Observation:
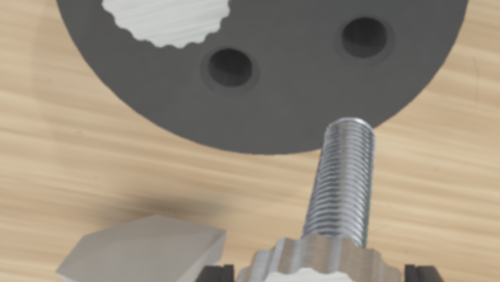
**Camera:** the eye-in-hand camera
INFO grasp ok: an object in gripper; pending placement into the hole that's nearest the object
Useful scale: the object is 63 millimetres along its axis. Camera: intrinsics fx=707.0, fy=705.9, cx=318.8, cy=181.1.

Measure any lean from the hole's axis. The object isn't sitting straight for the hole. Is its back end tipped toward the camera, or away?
Toward

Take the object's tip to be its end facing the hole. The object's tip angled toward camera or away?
away

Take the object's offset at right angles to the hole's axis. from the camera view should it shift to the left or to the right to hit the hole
to the right

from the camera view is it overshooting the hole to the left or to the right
to the left

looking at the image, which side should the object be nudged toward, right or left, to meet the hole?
right

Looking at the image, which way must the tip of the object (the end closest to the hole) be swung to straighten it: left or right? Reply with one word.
left

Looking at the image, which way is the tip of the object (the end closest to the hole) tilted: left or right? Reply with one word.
right
